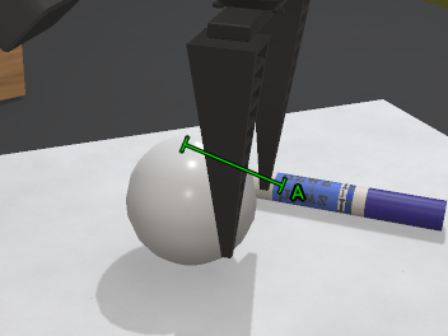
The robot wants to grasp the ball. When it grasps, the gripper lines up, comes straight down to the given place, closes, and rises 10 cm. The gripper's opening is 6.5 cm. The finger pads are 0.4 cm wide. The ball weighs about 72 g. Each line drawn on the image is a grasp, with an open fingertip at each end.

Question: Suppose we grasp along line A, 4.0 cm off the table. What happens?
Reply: A finger catches its edge, and pushes it aside.
